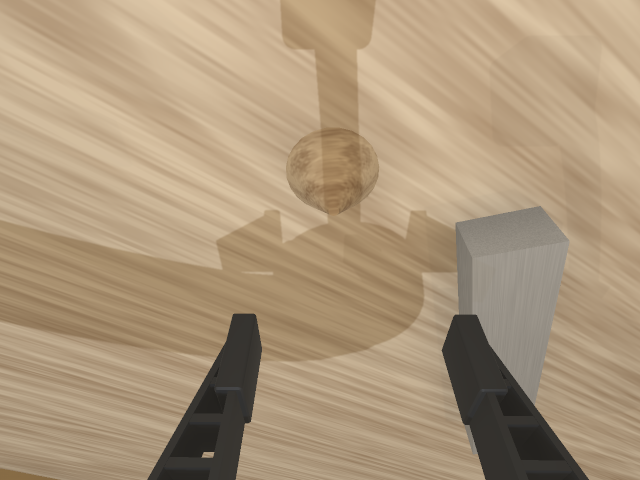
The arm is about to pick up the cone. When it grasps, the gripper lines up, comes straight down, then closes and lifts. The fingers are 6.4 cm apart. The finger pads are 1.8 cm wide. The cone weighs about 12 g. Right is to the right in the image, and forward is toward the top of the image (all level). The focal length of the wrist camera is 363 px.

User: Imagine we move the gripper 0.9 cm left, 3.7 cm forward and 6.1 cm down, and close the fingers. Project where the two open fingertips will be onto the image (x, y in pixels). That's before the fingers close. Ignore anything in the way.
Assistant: (249, 154) and (406, 154)

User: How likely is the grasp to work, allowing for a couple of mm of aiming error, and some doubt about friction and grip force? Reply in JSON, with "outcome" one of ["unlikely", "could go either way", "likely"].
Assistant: {"outcome": "unlikely"}
